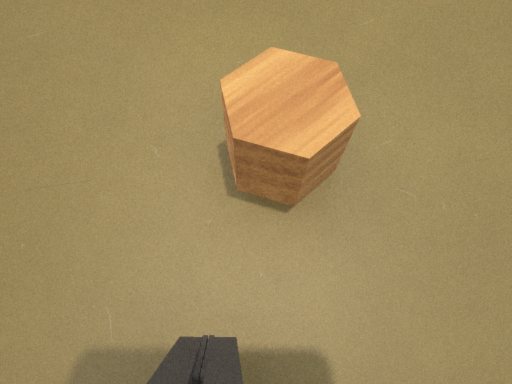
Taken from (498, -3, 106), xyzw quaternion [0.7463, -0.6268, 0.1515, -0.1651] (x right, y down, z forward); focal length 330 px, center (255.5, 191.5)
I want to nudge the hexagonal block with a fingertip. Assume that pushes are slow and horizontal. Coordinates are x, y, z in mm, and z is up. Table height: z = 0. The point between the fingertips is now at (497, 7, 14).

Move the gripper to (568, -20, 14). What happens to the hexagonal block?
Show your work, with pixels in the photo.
The push goes from (208, 350) to (334, 134).
In the photo, it goes mostly up.
The center of mass is at (283, 130).
The push's line passes right of the center of mass.
Pushing up, right of the center of mass, turns it counterclockwise.
Answer: It slides, and turns counterclockwise by about 45° (seen from above).

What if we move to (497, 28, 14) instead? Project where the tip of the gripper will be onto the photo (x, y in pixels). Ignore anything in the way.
(125, 334)
